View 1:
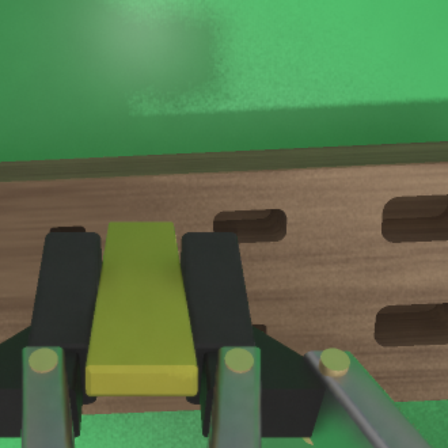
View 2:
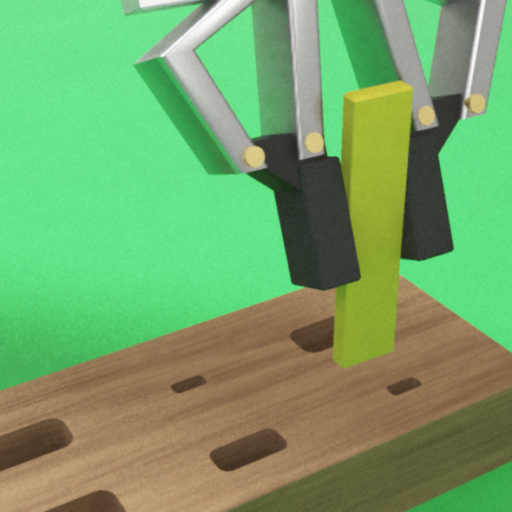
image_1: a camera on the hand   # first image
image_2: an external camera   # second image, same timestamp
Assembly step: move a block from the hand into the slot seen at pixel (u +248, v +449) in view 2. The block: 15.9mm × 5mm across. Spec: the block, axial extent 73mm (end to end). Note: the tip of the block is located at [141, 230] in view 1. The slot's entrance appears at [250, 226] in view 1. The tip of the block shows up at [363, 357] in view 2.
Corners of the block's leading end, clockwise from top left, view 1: [111, 223], [170, 223], [170, 237], [111, 237]
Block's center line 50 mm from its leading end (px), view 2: [373, 181]
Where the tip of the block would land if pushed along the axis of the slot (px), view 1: [141, 206]
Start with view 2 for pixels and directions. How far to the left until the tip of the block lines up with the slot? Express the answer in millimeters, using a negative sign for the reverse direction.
28.9
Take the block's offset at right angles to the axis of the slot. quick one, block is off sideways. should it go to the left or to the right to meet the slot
to the left
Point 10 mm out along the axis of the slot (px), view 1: [255, 237]
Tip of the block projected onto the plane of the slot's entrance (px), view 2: [359, 425]
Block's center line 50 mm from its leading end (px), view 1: [141, 316]
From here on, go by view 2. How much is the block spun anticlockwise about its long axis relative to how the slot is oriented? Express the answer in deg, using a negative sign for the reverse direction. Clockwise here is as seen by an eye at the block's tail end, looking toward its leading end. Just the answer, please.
-3
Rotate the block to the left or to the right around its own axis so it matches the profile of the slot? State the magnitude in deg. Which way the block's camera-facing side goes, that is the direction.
Right, 3°
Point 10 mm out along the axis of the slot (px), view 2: [248, 419]
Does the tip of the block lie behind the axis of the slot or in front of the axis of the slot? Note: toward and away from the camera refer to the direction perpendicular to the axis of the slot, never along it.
Behind
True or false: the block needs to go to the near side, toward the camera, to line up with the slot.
True
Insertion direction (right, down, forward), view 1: [0.00, -0.31, 0.95]
